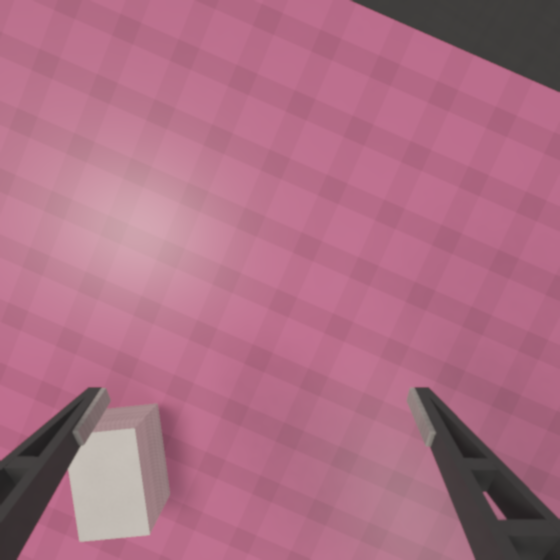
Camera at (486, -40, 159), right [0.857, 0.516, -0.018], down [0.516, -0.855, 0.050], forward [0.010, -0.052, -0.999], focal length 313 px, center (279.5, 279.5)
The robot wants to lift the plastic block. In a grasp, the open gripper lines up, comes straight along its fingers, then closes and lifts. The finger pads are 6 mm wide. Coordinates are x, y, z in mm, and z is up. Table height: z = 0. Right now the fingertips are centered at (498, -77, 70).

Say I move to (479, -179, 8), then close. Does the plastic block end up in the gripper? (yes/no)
yes

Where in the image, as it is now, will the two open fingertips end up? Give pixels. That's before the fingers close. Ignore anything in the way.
(46, 493) and (217, 494)

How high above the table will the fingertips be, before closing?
8 mm
